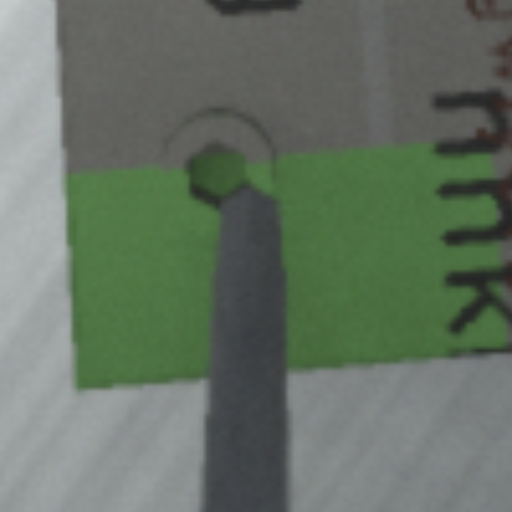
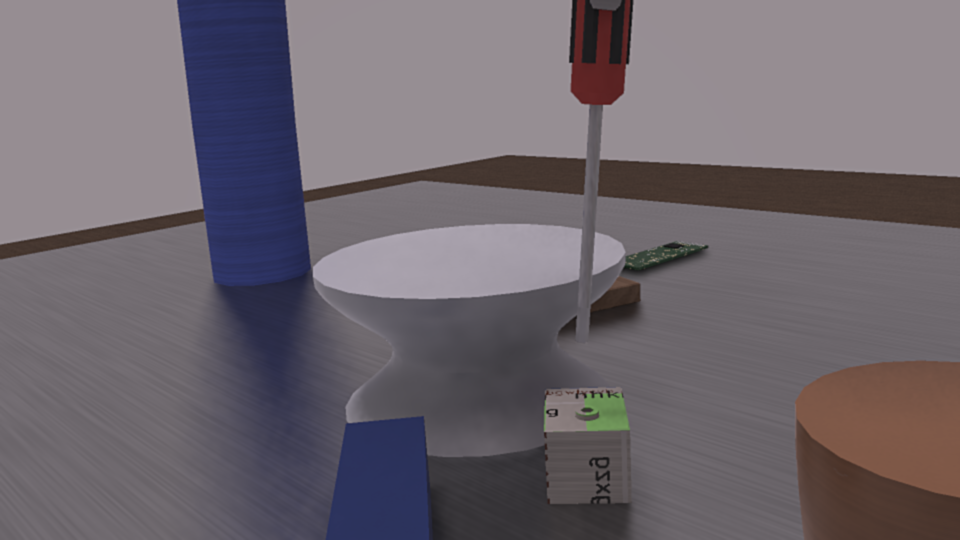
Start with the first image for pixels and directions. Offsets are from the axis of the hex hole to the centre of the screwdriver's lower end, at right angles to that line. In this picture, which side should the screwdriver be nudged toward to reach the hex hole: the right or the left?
It should be nudged toward the left.
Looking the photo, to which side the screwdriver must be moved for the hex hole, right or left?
Left
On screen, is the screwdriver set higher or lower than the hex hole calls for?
higher
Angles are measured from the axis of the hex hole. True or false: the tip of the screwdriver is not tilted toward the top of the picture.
False
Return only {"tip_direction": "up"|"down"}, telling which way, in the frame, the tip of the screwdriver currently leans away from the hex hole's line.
{"tip_direction": "up"}
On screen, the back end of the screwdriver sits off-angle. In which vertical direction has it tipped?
Down
